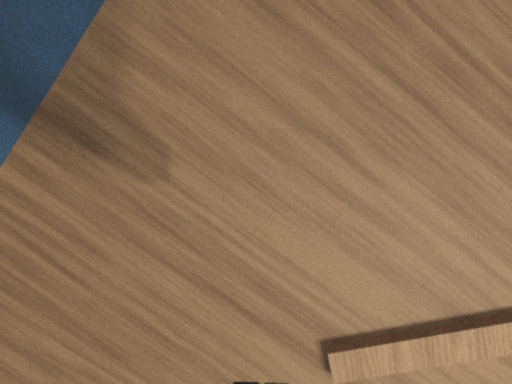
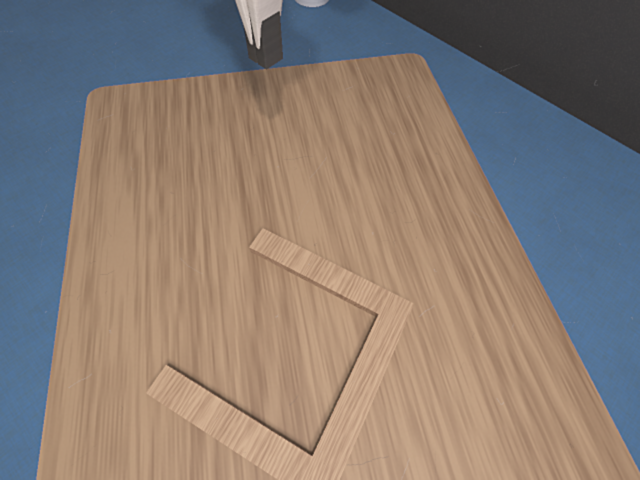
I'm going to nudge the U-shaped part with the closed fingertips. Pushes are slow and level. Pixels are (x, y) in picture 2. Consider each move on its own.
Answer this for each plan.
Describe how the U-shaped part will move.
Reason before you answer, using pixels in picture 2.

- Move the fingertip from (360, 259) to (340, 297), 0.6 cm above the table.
Center of mass: (308, 357)
The line of the push goes through the center of mass.
That leaves almost no lever to turn it.
Answer: It slides along with almost no turn.

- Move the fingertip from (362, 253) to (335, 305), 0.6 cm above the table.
Center of mass: (308, 357)
Looking along the push, its line passes 0.1 cm right of the center of mass.
That leaves almost no lever to turn it.
Answer: It slides along with almost no turn.
